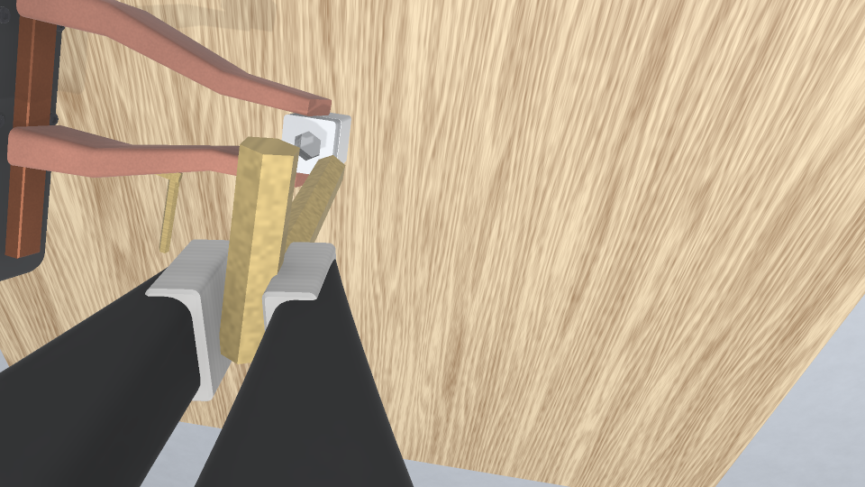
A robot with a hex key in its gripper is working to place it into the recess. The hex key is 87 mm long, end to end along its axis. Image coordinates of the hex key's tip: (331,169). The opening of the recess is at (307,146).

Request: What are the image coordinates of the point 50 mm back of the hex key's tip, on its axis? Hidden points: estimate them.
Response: (292,242)

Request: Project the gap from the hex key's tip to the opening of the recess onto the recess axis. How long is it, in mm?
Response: Unclear from nearly end-on: probably 12 to 33 mm. A look from the side would help.

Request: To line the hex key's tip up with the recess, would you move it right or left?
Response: left

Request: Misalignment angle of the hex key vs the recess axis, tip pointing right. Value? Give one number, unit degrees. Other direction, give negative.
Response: 0

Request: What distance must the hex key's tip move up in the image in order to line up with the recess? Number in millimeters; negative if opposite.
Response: 4.2

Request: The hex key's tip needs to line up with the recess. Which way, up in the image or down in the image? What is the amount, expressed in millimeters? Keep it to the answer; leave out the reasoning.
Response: up, 4.2 mm

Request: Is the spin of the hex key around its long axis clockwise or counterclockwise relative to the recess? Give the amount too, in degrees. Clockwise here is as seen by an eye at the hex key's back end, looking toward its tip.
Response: clockwise, 4 deg

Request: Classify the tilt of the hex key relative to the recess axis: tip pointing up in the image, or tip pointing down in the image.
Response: up

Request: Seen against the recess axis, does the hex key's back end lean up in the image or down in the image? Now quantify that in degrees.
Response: down, 10 deg
